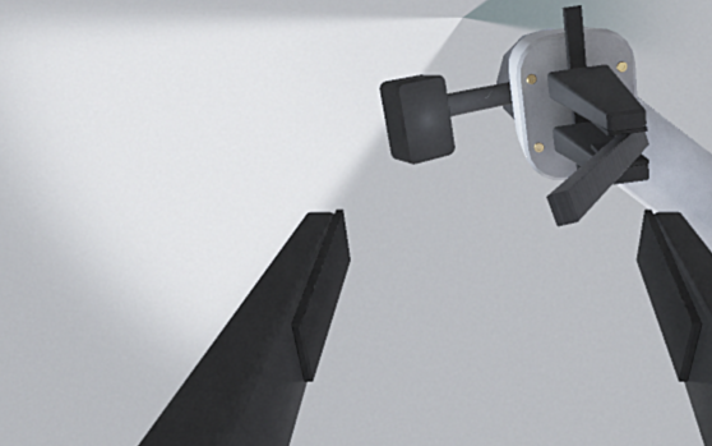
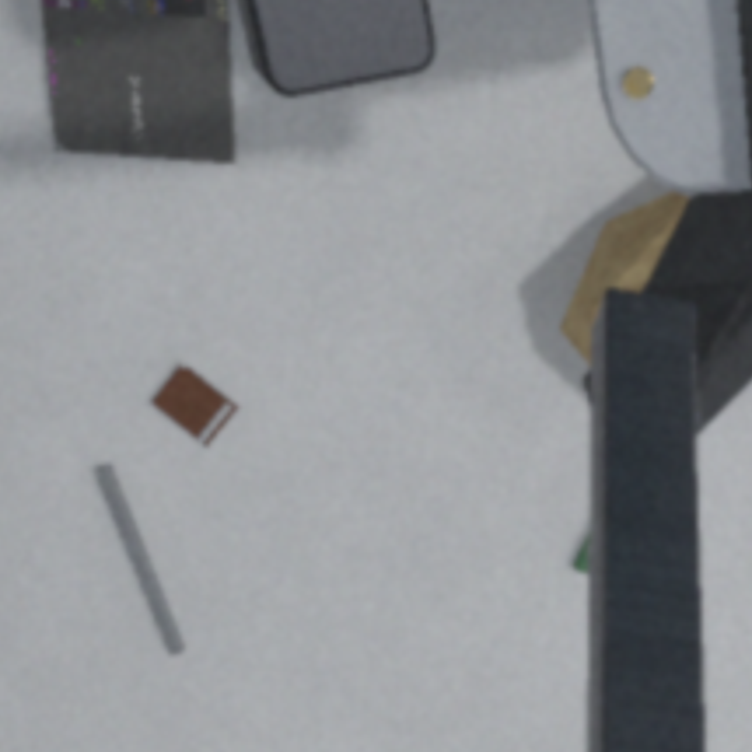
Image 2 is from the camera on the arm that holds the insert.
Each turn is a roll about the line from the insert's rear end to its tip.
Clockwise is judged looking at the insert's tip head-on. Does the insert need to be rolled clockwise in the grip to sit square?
Yes

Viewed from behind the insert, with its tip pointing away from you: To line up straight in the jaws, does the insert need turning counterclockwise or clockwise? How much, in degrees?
Counterclockwise, 15 deg

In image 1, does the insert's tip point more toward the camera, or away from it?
Toward

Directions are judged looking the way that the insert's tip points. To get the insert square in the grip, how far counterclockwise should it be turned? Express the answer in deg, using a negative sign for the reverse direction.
+15

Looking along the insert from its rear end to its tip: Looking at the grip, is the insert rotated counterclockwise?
No
